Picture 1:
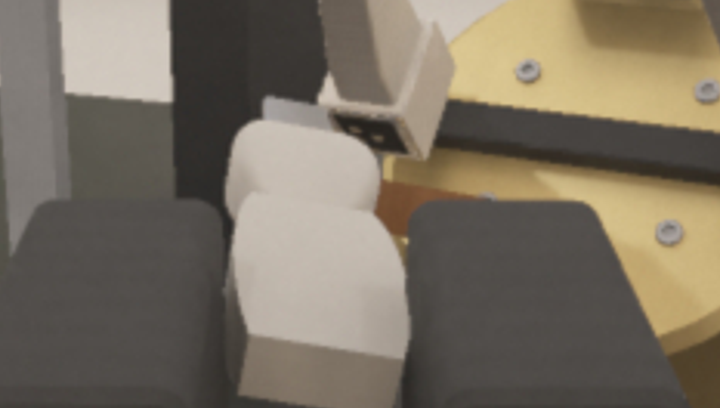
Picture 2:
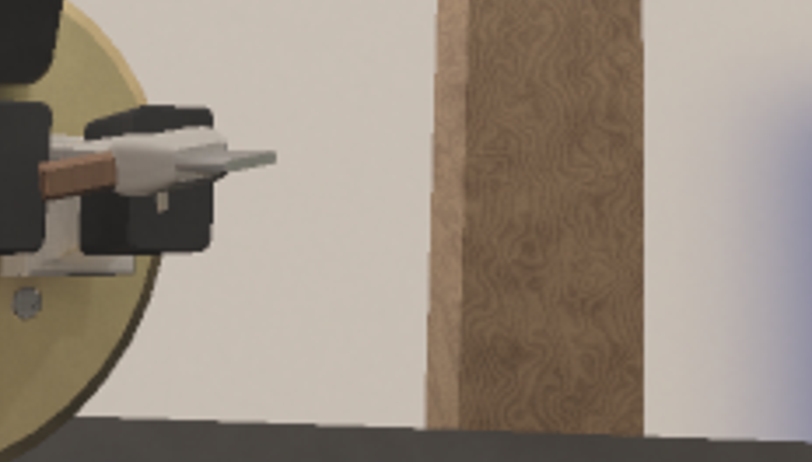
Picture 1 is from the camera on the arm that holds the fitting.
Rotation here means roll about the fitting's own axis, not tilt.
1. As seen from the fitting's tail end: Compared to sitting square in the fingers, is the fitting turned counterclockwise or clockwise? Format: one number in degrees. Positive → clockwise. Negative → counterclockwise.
+11
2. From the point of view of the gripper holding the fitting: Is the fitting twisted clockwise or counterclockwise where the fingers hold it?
Clockwise
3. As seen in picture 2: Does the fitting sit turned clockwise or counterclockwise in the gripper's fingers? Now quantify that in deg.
11° counterclockwise
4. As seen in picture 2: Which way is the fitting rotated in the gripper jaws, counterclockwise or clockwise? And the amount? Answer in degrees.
11° counterclockwise
